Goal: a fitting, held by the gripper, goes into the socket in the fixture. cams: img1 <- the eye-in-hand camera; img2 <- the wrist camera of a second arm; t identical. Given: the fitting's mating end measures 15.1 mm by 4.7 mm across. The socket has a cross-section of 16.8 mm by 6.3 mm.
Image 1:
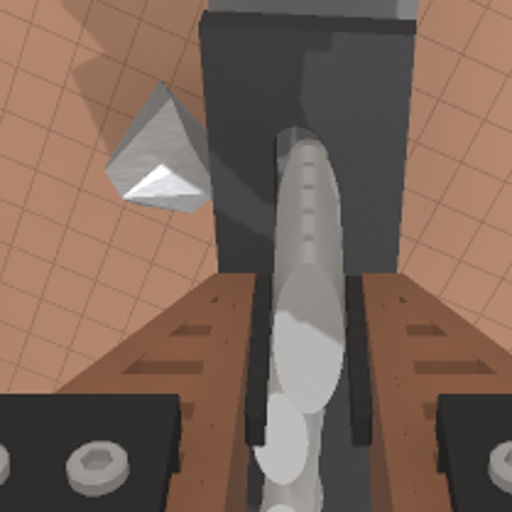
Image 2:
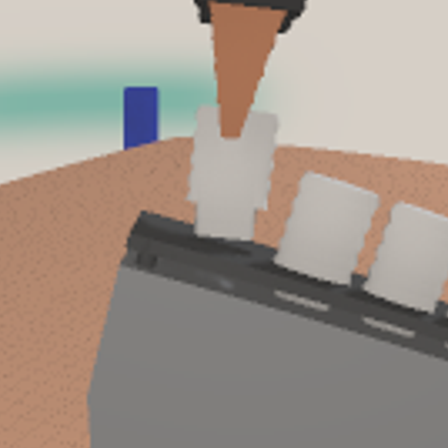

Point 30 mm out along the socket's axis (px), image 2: [256, 132]
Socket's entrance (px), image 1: [297, 179]
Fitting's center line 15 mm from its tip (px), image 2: [230, 177]
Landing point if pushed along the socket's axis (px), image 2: [220, 243]
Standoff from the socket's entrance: 2.0 mm
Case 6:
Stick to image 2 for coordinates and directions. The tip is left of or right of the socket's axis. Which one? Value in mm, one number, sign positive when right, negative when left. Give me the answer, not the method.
-0.2
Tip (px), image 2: [222, 236]
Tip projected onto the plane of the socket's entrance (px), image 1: [310, 179]
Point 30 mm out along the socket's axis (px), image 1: [269, 349]
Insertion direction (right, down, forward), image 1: [0.09, -0.64, 0.76]
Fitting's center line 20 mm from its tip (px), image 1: [308, 274]
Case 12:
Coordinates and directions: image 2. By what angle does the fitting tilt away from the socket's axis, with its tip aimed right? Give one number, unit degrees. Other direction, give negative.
10
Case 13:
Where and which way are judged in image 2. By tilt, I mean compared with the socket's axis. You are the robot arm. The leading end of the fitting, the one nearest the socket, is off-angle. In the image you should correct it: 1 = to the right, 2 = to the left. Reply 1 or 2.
2
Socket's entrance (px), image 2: [220, 245]
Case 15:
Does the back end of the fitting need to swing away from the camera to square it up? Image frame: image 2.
No
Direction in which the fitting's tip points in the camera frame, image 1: [0.00, -0.50, 0.86]
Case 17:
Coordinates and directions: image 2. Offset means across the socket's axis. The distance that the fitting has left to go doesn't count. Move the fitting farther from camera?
No
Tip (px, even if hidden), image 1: [308, 189]
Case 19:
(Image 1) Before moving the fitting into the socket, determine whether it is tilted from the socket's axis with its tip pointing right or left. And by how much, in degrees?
4° left
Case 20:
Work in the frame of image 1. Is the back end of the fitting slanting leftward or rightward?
It slants rightward.
